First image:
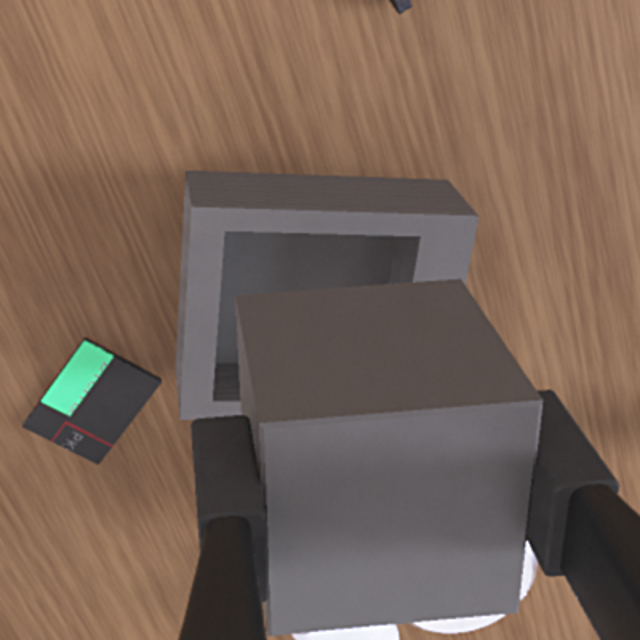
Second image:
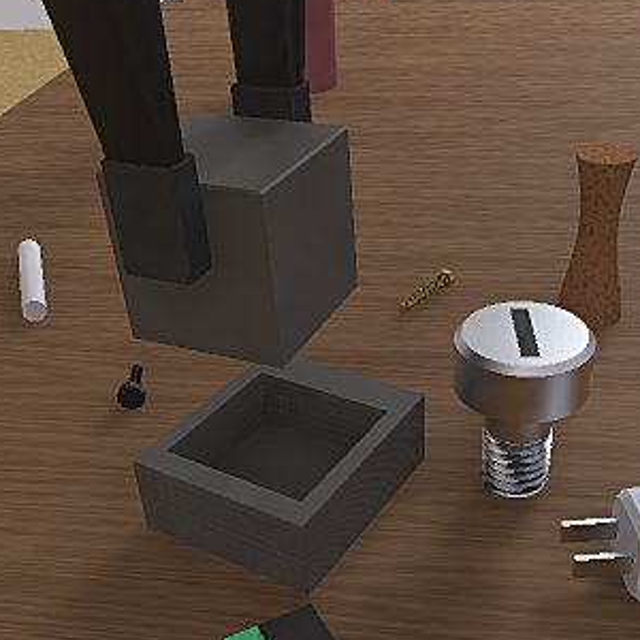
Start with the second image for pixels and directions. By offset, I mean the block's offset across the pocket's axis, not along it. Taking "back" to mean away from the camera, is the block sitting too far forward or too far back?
too far back

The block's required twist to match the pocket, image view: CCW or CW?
CW

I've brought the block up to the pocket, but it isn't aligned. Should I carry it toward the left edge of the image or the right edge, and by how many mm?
The right edge, 4.4 mm
